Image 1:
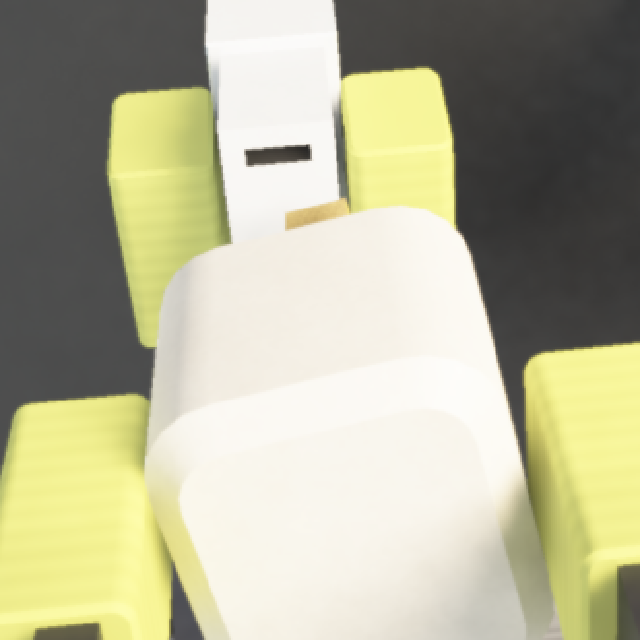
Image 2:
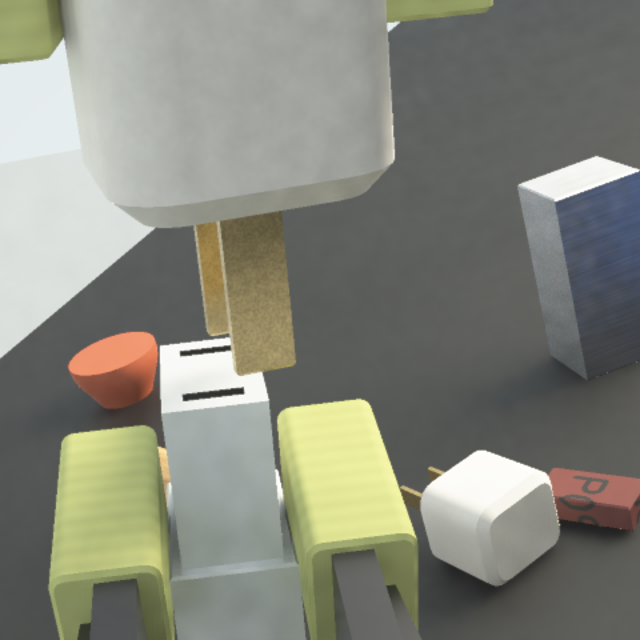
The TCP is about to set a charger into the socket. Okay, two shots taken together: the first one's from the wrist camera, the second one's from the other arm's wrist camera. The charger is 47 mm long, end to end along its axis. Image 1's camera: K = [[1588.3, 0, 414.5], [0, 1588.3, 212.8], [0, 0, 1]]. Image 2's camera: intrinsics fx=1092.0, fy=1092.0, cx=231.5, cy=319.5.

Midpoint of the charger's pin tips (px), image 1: (332, 262)
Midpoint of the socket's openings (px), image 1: (284, 210)
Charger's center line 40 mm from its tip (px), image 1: (354, 510)
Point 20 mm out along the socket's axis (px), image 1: (289, 313)
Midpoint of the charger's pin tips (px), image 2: (249, 349)
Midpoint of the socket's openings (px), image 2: (210, 371)
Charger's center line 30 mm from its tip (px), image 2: (218, 70)
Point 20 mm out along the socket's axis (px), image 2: (190, 200)
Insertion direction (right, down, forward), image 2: [0.10, 0.93, 0.35]
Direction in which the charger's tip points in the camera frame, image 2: [0.11, 0.93, 0.34]
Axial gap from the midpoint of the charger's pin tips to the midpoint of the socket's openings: 3.9 mm
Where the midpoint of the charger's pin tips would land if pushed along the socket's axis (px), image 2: (252, 382)
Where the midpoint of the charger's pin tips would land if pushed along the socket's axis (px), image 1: (330, 243)

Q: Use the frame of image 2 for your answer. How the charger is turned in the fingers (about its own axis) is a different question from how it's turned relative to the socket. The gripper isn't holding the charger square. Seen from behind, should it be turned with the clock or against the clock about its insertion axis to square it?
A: It should be turned with the clock.

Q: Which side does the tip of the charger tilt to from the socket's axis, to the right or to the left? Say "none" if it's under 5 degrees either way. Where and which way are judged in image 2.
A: none

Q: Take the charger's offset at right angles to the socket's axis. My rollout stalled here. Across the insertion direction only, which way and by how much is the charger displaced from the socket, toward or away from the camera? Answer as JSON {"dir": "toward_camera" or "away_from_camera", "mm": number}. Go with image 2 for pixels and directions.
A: {"dir": "toward_camera", "mm": 4.3}

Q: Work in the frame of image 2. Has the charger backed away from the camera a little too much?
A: No

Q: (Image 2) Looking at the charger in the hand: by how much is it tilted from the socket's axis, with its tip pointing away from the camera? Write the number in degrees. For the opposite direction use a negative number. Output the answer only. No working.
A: 0

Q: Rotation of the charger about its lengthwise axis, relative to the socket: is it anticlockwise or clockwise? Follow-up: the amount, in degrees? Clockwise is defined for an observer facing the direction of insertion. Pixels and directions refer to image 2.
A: Anticlockwise, 10 degrees

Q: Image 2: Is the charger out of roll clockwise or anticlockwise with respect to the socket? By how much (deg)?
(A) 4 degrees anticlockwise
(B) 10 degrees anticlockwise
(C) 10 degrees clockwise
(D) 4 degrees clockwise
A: B

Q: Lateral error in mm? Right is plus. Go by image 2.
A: 4.6 mm
